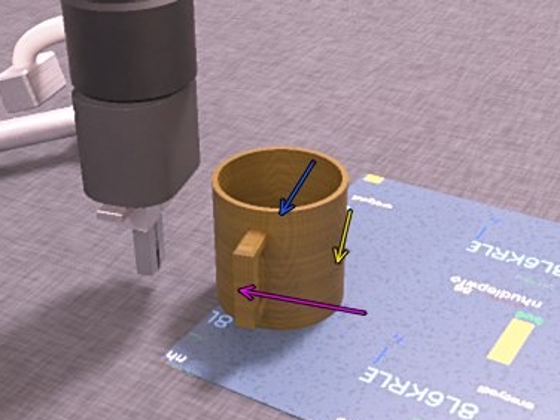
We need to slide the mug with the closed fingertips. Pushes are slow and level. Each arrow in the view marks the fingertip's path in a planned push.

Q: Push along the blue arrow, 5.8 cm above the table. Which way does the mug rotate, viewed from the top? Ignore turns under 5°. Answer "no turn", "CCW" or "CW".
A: no turn
